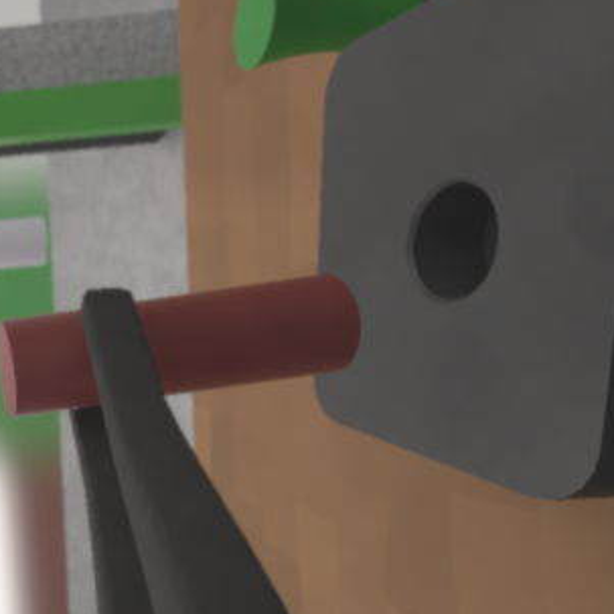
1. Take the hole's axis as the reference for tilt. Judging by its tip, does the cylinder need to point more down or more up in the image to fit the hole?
down

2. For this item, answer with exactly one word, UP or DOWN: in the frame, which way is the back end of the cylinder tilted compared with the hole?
DOWN

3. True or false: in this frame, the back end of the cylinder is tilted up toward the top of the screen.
False

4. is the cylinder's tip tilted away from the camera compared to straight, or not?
yes

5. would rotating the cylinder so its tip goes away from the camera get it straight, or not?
no

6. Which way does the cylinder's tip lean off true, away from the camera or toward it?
Away

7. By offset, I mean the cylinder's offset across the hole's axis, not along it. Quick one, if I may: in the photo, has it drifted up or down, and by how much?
Down, 9.8 mm

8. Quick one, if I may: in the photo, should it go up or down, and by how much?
Up, 9.8 mm

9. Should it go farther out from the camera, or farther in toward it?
Farther out from the camera, 6.1 mm.
